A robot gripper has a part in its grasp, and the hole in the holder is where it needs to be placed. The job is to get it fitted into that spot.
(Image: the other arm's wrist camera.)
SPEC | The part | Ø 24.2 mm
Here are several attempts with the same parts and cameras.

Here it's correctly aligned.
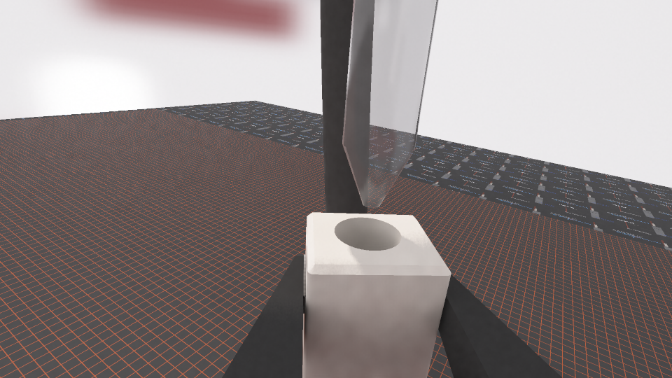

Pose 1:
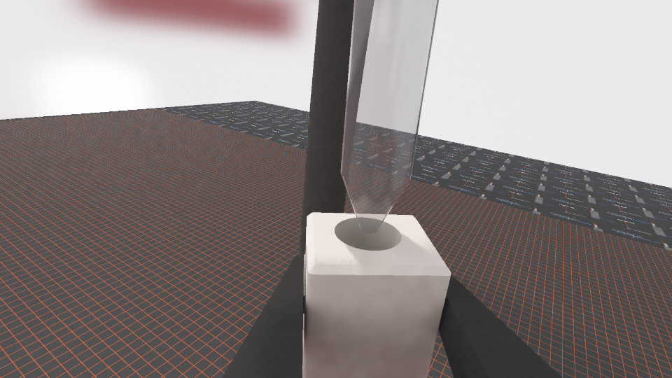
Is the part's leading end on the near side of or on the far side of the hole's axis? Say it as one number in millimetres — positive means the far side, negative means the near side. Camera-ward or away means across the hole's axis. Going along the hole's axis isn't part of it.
0.1

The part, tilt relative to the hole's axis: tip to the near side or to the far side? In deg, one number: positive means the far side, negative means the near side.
0

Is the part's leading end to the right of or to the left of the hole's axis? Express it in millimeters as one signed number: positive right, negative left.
0.2

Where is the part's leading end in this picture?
(368, 229)

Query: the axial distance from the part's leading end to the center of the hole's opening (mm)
1.2 mm

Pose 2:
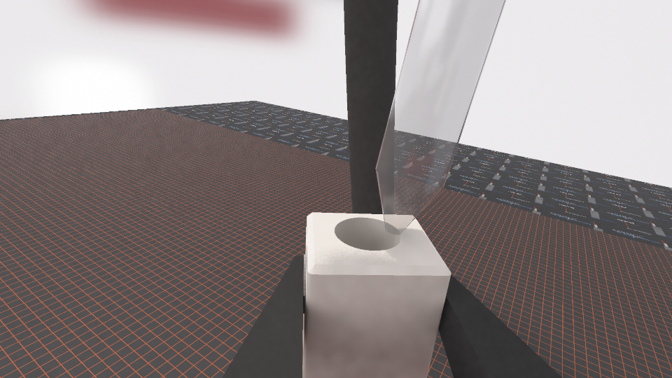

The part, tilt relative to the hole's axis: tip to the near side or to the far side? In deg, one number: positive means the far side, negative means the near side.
-3

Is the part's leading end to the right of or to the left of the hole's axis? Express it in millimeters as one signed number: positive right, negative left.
9.2

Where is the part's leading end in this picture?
(393, 230)

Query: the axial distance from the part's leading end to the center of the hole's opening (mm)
1.4 mm

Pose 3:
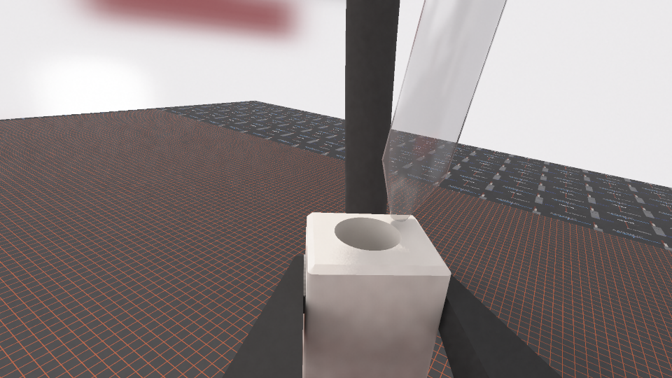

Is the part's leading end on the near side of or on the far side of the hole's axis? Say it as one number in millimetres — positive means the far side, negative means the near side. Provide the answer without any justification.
11.9

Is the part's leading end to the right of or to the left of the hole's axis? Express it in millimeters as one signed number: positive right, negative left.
10.6

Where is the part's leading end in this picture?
(398, 218)

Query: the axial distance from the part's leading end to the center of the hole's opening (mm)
2.1 mm

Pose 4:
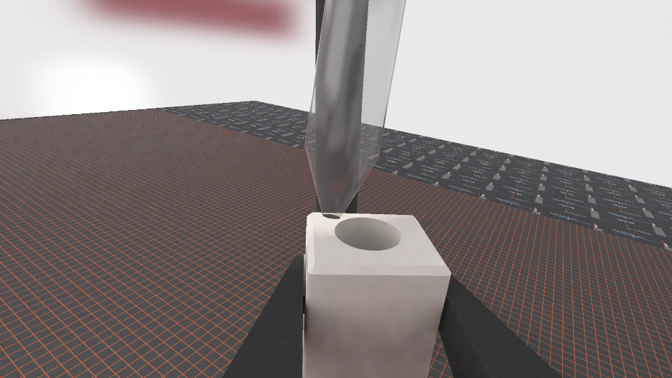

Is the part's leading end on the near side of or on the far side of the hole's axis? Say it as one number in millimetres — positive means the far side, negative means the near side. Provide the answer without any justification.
-10.9

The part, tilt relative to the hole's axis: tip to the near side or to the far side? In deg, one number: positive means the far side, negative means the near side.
-13

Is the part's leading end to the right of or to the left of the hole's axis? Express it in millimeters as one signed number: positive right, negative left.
-13.2

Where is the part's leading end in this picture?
(331, 216)

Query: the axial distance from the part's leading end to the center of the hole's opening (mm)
10.5 mm

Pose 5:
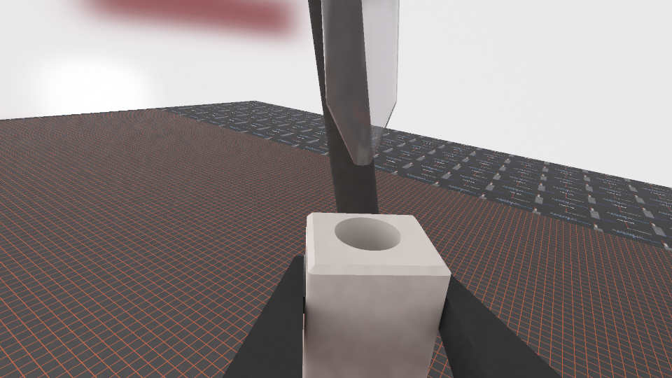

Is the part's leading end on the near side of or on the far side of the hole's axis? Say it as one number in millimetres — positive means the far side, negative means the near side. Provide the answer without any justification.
7.6

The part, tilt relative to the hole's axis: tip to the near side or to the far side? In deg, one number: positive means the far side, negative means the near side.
1

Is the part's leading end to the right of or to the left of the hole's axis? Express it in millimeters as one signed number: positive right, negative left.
-4.8

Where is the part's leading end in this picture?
(362, 162)

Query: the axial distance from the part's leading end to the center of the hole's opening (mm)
24.3 mm
